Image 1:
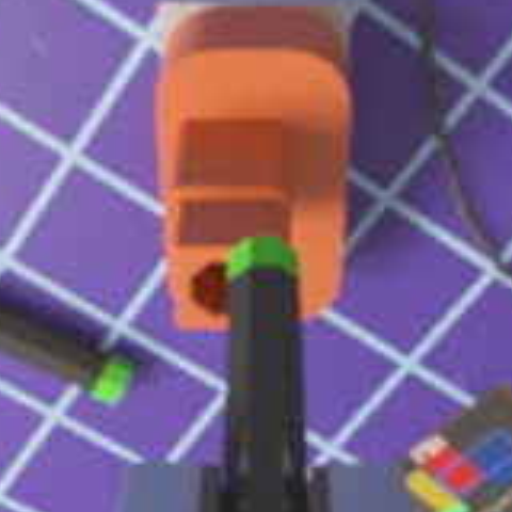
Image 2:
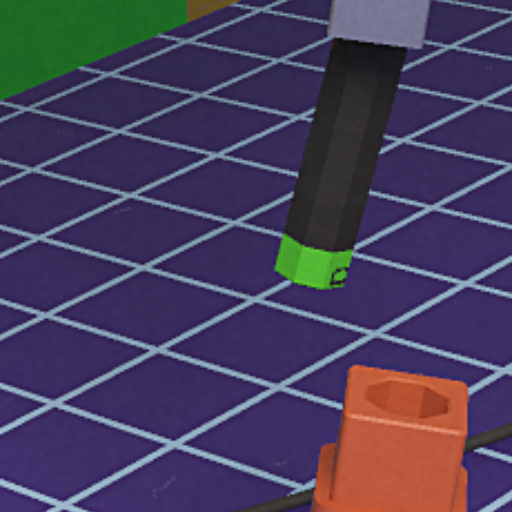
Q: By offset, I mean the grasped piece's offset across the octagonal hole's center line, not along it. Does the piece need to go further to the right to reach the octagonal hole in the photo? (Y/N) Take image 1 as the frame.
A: N
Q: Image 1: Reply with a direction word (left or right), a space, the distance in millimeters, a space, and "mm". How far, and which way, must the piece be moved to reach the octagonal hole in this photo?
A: left 5.4 mm
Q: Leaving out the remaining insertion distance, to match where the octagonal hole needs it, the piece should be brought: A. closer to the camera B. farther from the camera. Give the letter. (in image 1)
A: B
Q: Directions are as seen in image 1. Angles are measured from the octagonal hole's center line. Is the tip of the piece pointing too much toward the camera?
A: Yes
